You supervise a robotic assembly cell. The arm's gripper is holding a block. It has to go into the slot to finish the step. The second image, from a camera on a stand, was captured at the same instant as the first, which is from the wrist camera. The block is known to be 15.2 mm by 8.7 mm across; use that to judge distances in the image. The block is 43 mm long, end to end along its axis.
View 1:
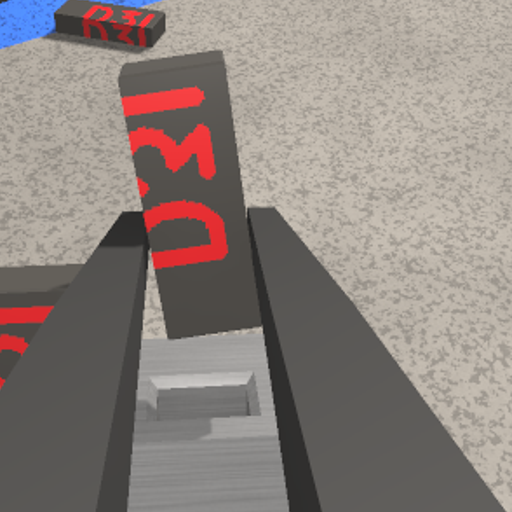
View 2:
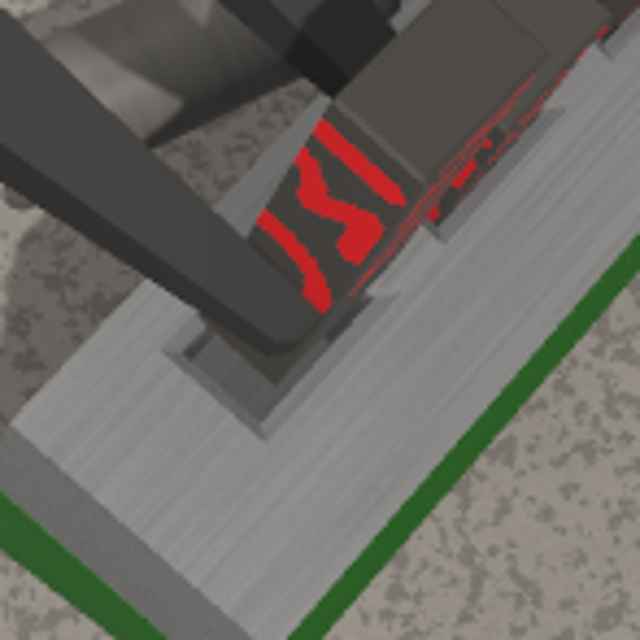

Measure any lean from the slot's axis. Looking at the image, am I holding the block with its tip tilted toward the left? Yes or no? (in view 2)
Yes

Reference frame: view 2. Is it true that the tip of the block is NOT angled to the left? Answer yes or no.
no
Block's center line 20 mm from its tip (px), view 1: (196, 209)
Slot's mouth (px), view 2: (281, 321)

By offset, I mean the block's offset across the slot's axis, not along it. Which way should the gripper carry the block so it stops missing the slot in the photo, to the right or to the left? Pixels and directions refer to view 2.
It should carry it to the right.

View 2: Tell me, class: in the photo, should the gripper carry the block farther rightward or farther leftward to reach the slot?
It should carry it farther rightward.
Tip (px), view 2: (292, 293)
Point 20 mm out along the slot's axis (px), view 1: (199, 291)

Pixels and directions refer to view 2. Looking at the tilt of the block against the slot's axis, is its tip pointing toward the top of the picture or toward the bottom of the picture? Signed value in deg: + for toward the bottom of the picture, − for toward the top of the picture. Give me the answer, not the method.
5.8
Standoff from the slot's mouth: 14.7 mm
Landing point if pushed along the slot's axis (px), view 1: (216, 395)
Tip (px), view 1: (214, 320)
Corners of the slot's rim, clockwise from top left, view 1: (157, 381), (245, 377), (250, 410), (155, 415)

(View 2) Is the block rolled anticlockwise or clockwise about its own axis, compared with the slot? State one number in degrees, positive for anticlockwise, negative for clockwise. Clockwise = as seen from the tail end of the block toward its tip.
-0.9
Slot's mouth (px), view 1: (202, 395)

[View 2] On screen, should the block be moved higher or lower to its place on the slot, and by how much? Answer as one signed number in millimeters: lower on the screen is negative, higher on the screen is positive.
+1.7 mm

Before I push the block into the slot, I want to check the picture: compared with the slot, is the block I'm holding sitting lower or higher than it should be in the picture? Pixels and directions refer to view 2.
lower
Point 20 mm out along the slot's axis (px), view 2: (324, 258)
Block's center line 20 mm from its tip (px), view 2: (356, 201)
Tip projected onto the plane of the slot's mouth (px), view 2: (262, 338)

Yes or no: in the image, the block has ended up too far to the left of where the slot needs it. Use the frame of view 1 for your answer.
No

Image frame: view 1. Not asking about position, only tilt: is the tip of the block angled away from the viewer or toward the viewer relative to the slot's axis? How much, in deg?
0.8° away
